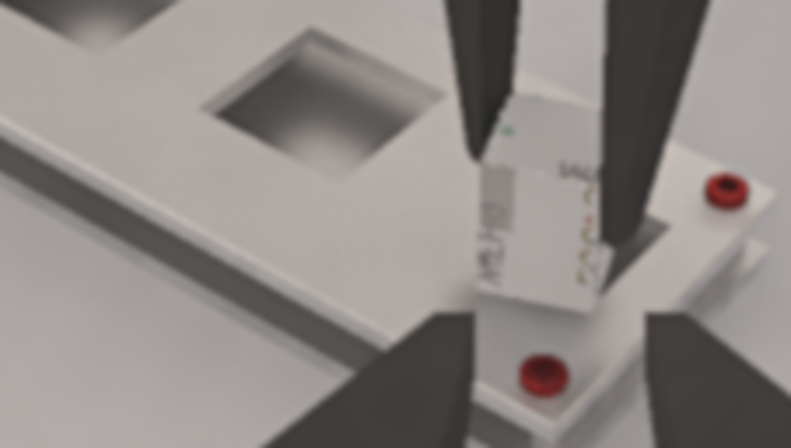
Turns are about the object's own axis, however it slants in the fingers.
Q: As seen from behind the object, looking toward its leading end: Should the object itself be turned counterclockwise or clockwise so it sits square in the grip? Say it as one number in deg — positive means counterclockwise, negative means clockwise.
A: -29
